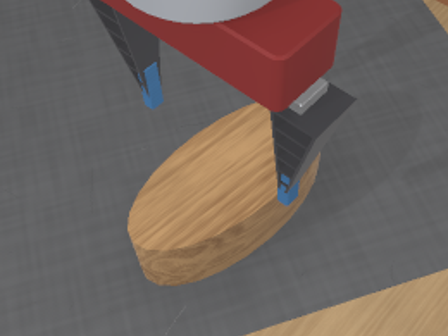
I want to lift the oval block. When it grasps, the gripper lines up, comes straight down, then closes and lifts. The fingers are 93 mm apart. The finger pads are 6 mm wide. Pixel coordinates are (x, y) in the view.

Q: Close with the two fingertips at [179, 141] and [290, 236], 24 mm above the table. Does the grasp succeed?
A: Yes
